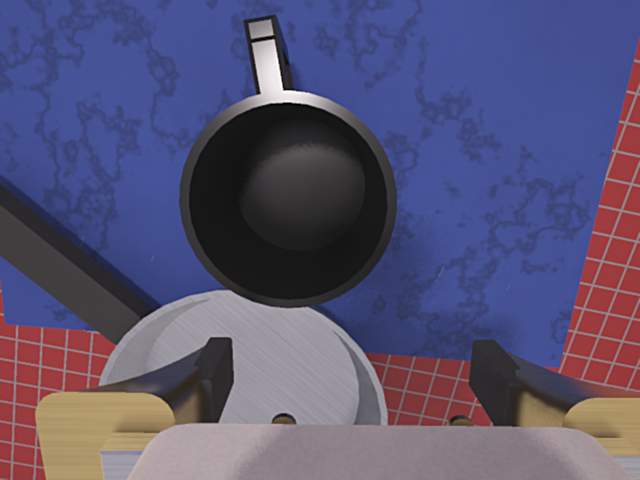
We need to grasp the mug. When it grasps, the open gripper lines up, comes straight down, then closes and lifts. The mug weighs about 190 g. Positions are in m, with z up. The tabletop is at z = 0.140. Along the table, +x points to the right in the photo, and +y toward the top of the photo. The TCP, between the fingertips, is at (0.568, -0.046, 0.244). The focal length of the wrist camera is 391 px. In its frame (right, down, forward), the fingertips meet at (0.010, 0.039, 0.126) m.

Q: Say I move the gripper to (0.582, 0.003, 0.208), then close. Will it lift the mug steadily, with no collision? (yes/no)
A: yes
